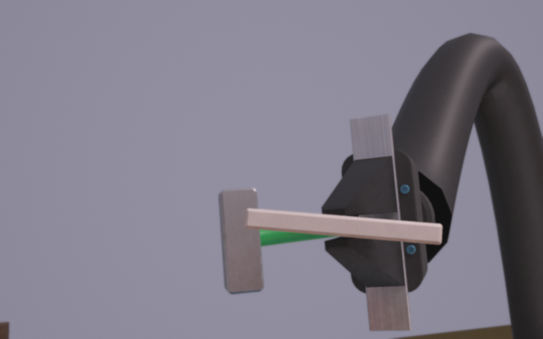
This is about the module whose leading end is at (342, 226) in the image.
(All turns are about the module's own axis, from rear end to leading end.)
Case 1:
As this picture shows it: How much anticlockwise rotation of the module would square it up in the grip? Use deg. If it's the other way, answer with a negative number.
+9
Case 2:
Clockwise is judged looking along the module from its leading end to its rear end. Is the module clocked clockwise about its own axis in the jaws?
Yes
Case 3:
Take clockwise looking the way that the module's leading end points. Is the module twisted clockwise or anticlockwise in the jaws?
Anticlockwise
